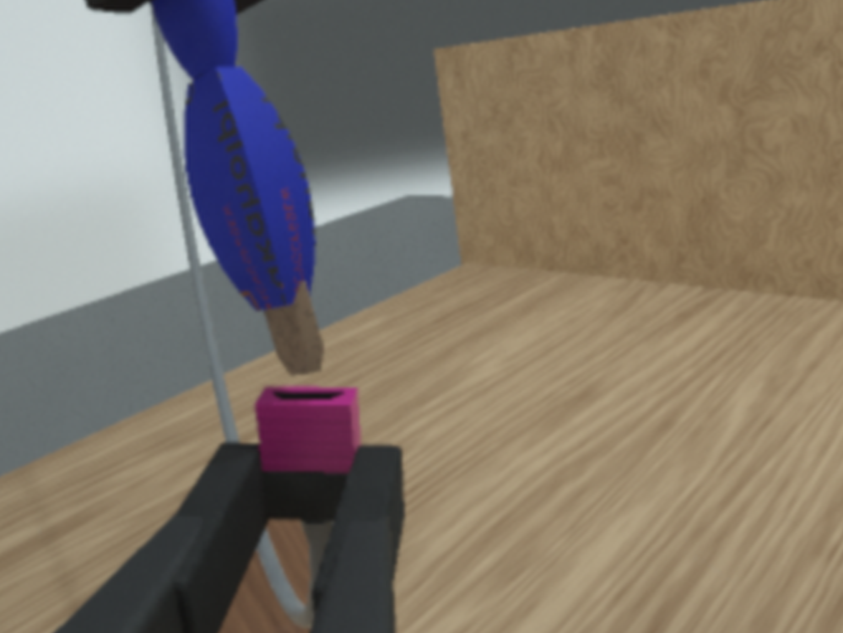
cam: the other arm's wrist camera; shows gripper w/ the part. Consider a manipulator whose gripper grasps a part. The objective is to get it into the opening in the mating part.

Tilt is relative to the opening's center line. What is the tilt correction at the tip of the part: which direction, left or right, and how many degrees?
Left, 11°

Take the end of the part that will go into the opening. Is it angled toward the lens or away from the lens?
Toward the lens

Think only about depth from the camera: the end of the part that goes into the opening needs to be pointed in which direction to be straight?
Away from the camera

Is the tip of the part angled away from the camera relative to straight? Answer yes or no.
no
